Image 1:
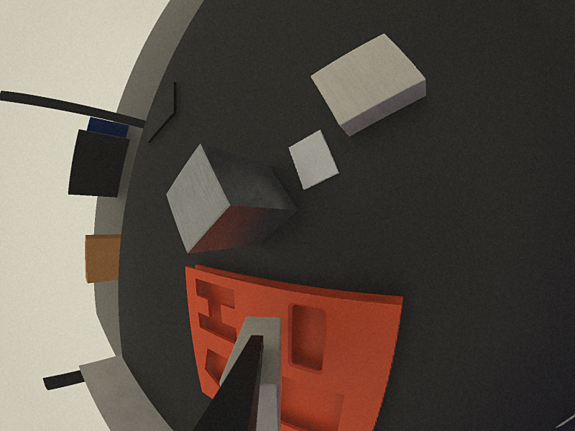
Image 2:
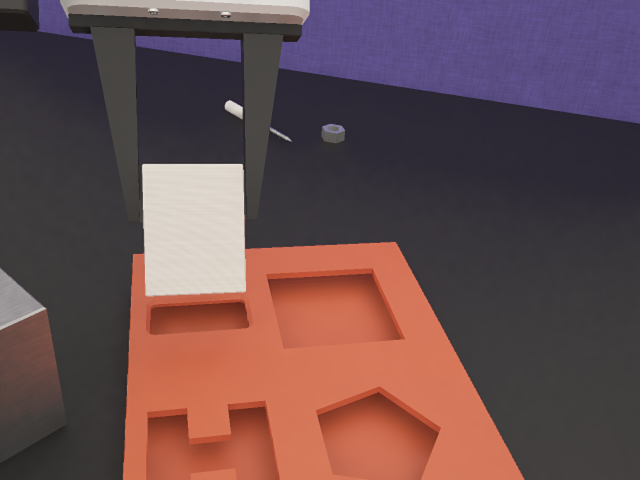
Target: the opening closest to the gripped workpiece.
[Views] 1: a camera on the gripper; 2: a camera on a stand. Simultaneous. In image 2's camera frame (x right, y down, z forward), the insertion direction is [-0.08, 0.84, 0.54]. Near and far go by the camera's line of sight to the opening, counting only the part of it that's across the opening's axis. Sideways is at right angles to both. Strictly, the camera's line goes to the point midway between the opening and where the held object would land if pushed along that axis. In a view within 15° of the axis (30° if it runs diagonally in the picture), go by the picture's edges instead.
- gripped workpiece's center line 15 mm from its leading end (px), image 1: (262, 361)
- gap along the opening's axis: 27.5 mm

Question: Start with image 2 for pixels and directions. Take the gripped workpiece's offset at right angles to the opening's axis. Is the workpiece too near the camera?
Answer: Yes

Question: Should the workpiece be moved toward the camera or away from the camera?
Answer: away from the camera
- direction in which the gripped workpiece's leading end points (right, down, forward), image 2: [0.02, 1.00, 0.03]
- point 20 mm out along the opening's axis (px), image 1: (291, 353)

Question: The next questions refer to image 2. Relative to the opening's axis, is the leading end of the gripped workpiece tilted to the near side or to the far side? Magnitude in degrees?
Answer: 31° to the near side

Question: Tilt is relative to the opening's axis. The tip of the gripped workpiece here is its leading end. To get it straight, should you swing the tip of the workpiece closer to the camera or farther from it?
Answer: farther
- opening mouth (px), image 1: (305, 340)

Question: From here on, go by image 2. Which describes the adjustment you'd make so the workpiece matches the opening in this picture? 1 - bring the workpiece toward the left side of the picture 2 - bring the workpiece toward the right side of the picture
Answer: 2
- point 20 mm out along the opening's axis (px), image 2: (198, 284)
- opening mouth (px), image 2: (199, 313)
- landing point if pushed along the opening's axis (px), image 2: (196, 333)
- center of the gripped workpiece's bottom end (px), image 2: (195, 292)
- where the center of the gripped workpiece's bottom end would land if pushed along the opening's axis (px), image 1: (286, 333)
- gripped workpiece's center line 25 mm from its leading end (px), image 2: (194, 243)
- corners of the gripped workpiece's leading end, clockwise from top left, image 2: (148, 292), (240, 288), (245, 292), (146, 296)
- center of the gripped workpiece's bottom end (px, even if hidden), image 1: (264, 348)

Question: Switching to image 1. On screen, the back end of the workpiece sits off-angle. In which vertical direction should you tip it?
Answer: Up

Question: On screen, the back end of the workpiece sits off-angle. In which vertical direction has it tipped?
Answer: Down
